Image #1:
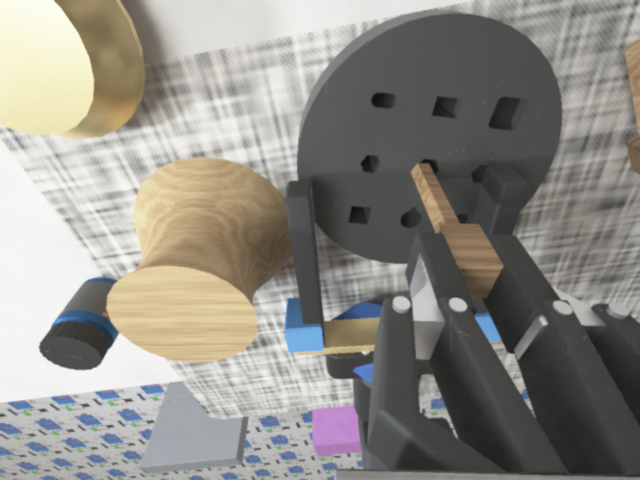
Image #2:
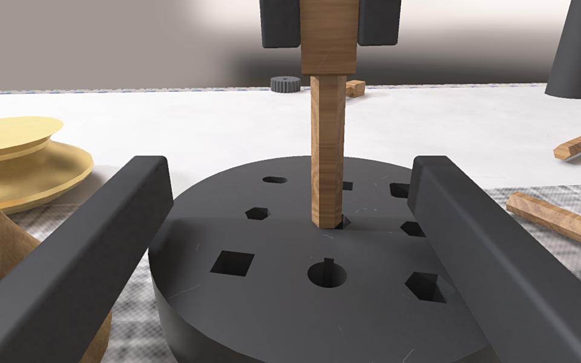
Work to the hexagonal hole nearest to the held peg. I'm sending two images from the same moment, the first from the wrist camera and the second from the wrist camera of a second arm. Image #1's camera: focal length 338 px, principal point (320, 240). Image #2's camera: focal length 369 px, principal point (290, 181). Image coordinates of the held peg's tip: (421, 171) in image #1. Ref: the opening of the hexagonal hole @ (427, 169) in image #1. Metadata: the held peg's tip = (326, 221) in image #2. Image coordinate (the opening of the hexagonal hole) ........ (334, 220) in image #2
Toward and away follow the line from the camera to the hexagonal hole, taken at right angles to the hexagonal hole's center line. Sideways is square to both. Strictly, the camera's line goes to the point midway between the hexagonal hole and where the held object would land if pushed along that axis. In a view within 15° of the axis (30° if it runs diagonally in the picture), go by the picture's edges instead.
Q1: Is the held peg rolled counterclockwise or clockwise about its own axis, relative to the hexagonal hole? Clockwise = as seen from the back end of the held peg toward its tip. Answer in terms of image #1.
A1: Counterclockwise
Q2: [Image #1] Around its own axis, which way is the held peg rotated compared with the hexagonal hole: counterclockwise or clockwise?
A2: Counterclockwise
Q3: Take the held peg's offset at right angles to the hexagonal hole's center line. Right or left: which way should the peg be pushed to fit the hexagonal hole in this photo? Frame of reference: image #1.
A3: It should be pushed to the right.
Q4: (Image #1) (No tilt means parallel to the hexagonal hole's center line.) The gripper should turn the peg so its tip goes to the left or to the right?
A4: So the tip goes to the left.
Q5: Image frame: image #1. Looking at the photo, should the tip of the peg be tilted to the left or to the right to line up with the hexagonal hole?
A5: To the left.
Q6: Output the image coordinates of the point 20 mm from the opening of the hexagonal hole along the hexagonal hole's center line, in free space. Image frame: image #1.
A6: (439, 188)
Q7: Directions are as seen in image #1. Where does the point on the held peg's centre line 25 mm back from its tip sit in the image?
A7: (433, 197)
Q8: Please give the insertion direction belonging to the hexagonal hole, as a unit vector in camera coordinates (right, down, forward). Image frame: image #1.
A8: [-0.03, -0.60, 0.80]
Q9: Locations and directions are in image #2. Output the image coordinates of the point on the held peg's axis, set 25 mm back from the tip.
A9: (327, 159)
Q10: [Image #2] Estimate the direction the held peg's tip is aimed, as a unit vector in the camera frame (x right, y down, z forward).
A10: [0.04, 0.89, 0.46]
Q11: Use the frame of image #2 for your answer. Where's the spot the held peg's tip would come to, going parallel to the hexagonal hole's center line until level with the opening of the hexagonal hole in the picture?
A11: (326, 222)
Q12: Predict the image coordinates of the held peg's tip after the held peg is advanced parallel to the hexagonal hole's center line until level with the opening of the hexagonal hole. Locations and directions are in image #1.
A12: (420, 171)
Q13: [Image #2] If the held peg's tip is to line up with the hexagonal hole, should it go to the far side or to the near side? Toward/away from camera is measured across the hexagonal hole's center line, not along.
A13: Far side
